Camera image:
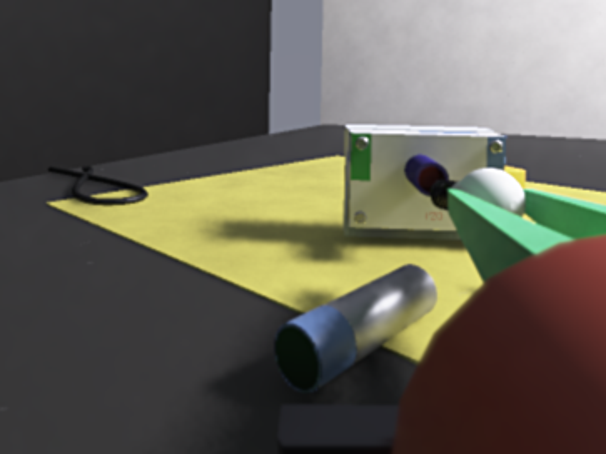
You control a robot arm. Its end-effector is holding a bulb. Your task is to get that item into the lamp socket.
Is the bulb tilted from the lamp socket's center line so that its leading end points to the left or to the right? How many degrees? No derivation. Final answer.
24° left
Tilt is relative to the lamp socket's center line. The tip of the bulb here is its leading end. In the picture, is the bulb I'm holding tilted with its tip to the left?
Yes
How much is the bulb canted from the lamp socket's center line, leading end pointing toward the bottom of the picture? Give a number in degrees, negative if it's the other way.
6
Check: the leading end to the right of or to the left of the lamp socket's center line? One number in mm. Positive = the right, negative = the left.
-4.0
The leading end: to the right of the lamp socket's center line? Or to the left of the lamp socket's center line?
Left
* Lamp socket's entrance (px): [431, 179]
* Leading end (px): [441, 194]
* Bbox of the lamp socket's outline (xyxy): [418, 166, 445, 192]
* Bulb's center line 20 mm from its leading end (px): [477, 199]
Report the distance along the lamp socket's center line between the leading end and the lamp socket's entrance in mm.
Can't tell exactly from this far: roughly 13 to 38 mm. A closer look would settle it.
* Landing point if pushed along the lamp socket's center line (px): [423, 178]
